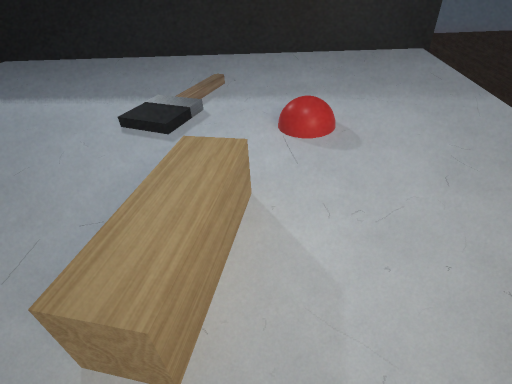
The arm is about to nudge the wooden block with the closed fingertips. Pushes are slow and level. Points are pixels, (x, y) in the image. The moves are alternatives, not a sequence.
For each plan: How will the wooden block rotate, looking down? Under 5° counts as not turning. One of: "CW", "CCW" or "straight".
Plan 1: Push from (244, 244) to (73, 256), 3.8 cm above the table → CW
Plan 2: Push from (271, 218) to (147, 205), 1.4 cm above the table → CCW
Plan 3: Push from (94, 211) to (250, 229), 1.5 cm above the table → CW
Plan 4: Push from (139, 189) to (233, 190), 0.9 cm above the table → CW
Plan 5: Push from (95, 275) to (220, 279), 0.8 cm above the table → CCW
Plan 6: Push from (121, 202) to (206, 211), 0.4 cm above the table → CW
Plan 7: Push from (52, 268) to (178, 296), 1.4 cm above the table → CCW
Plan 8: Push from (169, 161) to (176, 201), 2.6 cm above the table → CW
